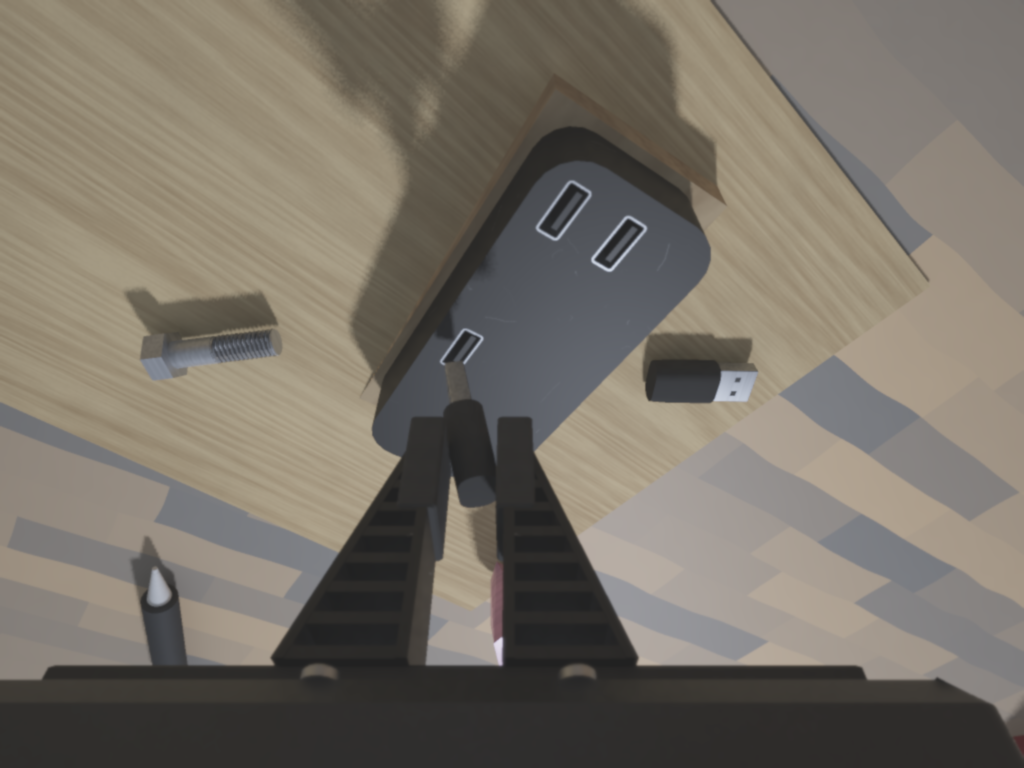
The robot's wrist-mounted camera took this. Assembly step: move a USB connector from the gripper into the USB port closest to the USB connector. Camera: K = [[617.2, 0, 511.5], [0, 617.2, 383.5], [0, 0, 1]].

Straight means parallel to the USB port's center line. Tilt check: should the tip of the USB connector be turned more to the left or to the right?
right
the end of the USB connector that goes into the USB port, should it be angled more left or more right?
right
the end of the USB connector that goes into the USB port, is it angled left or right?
left
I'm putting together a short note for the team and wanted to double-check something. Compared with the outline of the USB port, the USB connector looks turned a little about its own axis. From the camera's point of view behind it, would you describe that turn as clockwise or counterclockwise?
Counterclockwise
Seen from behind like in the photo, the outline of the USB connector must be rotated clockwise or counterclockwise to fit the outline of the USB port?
clockwise
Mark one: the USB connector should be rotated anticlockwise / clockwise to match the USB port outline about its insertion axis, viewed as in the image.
clockwise
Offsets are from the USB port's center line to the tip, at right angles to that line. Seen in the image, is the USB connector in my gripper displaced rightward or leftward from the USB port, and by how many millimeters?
Leftward, 0.9 mm
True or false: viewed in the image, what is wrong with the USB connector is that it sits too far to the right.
False
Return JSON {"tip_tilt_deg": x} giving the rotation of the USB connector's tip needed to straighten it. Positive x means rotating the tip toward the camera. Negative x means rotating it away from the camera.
{"tip_tilt_deg": -7}
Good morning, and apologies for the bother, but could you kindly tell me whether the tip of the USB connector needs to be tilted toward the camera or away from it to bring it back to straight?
Away
